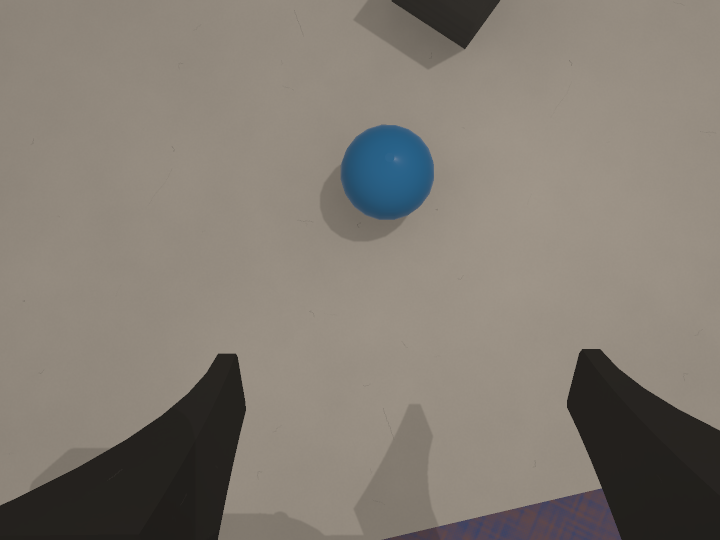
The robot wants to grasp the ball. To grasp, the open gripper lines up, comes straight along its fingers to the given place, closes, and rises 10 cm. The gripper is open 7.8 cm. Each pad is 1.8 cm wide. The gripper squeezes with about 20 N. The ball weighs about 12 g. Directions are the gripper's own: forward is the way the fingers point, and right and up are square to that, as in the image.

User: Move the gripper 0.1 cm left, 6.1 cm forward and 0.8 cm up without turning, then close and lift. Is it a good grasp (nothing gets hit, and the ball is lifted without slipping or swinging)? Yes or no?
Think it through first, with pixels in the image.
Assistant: Open fingertips: [272, 241] and [503, 238]
Their height above the table: 2.5 cm
Way in: clear.
Between the pads: nothing. They close 0.7 cm short of it.
Answer: No
